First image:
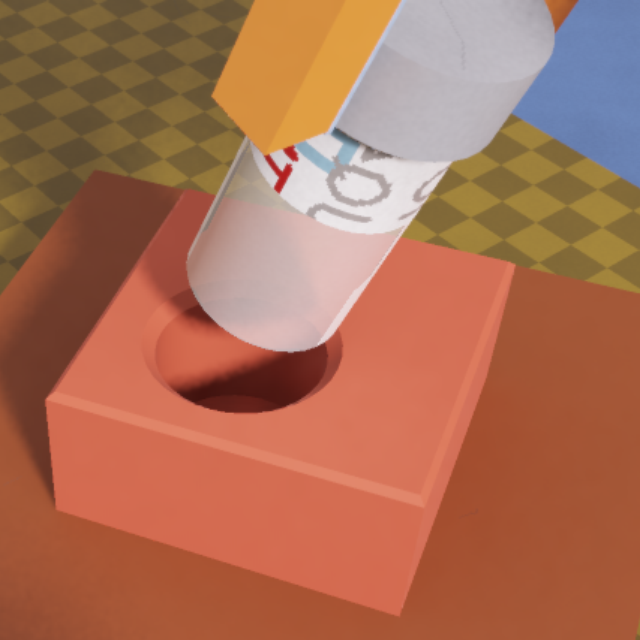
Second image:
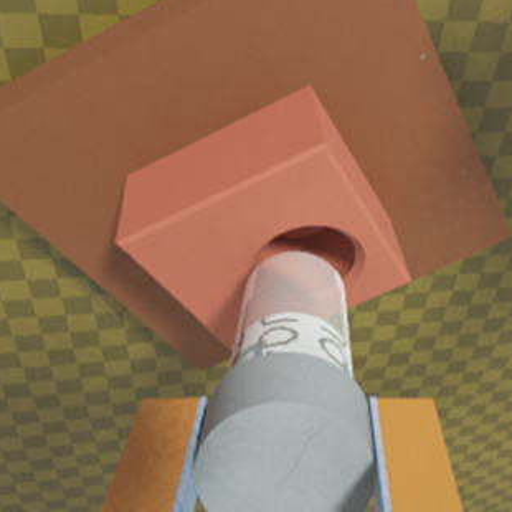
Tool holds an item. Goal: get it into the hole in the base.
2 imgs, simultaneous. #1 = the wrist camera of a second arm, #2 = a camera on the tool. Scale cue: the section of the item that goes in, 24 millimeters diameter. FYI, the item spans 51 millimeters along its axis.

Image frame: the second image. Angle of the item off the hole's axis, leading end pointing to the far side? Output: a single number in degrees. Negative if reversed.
+20
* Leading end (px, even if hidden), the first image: (263, 288)
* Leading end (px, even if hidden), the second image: (295, 294)
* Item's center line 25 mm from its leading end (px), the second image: (291, 364)
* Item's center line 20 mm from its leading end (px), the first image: (321, 190)
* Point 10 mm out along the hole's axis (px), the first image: (244, 289)
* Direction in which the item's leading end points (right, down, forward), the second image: [0.00, -0.27, 0.96]
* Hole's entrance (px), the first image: (241, 343)
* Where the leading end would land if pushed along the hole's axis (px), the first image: (260, 328)
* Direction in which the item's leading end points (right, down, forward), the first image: [-0.28, 0.49, 0.83]
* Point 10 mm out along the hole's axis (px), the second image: (314, 299)
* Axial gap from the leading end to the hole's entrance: 7 mm
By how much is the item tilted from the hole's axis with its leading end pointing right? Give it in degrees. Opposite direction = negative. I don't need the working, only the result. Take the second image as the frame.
+6
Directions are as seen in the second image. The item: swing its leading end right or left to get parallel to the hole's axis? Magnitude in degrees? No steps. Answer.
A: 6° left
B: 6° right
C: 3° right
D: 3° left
A
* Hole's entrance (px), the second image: (308, 267)
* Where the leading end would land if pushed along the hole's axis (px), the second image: (291, 270)
